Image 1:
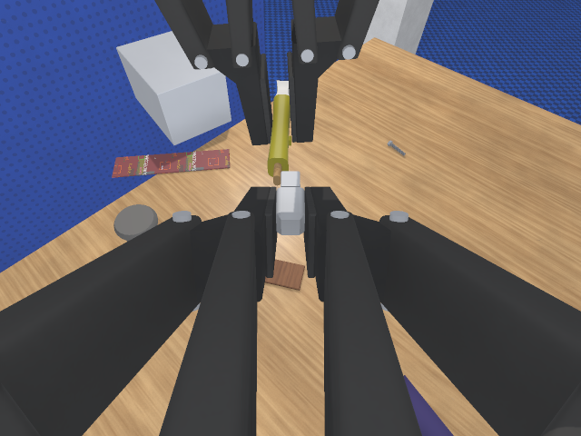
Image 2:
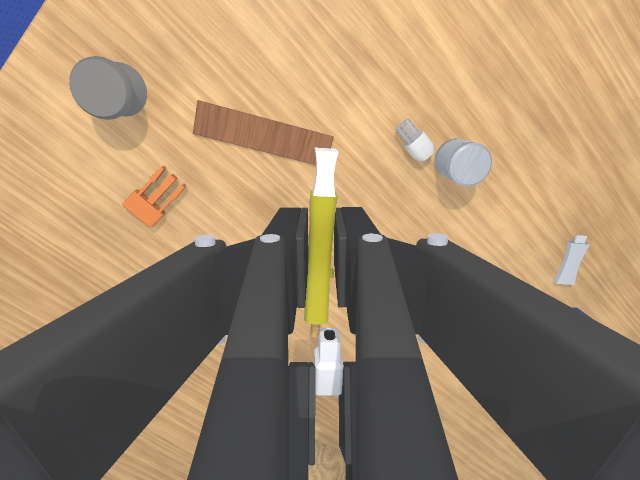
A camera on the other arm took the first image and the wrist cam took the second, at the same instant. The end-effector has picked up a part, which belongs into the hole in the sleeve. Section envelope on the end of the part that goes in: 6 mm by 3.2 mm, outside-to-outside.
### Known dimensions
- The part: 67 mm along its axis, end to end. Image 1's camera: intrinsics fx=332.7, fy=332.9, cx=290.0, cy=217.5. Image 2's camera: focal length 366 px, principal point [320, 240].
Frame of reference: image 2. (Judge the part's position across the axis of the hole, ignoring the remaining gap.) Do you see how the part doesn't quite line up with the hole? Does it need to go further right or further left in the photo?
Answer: It needs to go further right.
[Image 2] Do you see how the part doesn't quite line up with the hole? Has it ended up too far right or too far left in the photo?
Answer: It's ended up too far left.
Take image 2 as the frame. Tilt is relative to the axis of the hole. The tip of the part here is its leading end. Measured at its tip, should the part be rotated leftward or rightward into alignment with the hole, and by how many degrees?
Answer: Rightward, 2°
